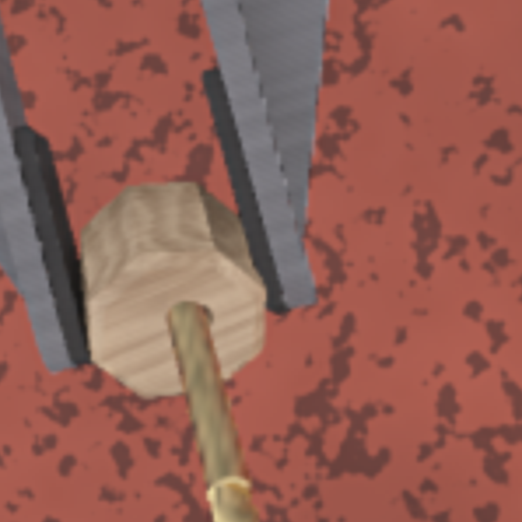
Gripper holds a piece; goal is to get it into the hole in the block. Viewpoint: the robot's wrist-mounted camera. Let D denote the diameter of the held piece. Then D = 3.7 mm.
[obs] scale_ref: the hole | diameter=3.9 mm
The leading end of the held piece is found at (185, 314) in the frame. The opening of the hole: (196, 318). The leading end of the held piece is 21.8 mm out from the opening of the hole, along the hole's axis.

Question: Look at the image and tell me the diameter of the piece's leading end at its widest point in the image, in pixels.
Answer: 39 px

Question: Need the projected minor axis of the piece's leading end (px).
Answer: 31 px

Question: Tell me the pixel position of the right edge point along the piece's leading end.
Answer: (204, 309)

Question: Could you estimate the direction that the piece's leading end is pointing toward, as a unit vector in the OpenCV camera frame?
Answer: [-0.06, -0.56, 0.82]

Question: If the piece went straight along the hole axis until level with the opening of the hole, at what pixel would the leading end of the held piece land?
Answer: (158, 199)

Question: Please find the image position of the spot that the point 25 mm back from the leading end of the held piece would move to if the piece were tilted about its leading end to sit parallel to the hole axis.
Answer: (224, 487)

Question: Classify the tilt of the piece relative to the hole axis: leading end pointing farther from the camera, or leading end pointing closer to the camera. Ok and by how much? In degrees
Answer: Closer, 3°

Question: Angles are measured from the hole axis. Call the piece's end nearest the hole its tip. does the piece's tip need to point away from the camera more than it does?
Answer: yes

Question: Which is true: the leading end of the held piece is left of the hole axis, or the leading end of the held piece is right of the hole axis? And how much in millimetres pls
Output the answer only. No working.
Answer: Left, 1.0 mm

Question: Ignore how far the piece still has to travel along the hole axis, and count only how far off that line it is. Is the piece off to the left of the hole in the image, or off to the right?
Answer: It's off to the left.

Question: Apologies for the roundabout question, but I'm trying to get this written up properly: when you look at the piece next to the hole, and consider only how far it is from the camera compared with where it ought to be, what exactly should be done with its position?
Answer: Move it farther from the camera

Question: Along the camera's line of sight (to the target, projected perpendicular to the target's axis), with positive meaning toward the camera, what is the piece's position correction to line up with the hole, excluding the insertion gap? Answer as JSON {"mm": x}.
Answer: {"mm": -16.2}
